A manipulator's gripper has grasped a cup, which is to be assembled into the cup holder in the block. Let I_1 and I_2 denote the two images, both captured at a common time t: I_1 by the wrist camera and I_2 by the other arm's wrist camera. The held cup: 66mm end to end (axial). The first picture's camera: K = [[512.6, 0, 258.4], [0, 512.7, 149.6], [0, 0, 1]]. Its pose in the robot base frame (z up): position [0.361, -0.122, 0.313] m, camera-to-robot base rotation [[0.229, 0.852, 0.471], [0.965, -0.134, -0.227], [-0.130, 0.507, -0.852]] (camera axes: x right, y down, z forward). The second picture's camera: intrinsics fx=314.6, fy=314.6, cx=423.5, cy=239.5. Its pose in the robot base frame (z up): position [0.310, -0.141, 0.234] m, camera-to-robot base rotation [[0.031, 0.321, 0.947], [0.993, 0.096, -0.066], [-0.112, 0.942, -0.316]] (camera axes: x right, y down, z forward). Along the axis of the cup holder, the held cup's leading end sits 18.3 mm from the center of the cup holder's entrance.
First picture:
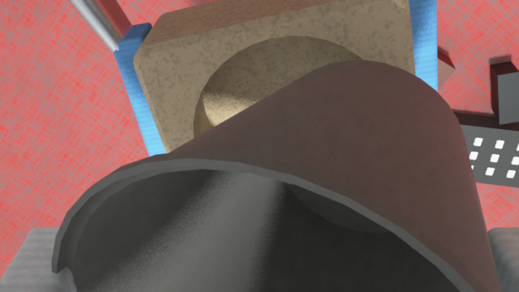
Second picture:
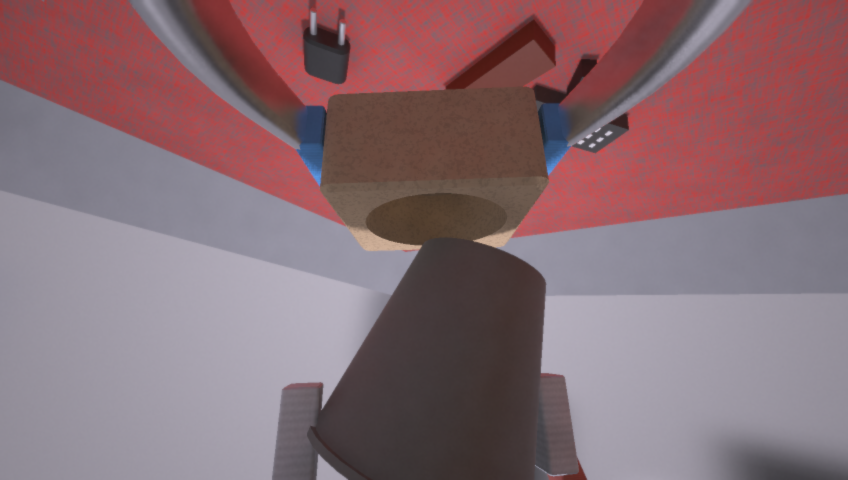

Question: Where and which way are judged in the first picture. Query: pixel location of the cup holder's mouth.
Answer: (292, 133)
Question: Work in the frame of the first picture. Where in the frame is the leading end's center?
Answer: (361, 153)
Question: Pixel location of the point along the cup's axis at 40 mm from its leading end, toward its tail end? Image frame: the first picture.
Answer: (312, 259)
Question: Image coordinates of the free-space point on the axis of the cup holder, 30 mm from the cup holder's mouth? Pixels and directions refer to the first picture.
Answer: (300, 194)
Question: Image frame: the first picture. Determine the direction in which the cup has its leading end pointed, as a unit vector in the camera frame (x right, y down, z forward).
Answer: [0.38, -0.47, 0.80]
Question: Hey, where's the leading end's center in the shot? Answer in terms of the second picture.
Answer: (480, 269)
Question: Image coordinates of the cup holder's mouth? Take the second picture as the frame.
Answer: (435, 225)
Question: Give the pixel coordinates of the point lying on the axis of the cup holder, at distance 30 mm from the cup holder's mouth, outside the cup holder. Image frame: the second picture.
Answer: (438, 301)
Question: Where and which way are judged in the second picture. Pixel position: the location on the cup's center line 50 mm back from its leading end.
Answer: (434, 410)
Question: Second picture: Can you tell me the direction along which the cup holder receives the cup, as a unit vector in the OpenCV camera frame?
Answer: [-0.02, -0.95, 0.32]
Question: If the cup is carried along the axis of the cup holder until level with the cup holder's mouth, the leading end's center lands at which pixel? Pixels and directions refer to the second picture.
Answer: (476, 223)
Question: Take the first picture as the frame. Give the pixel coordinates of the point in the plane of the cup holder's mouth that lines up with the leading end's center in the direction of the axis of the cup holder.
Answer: (349, 120)
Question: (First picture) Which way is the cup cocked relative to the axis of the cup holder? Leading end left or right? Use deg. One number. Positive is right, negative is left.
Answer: 22
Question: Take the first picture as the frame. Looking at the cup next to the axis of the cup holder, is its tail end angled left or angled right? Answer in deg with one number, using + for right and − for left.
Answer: -22
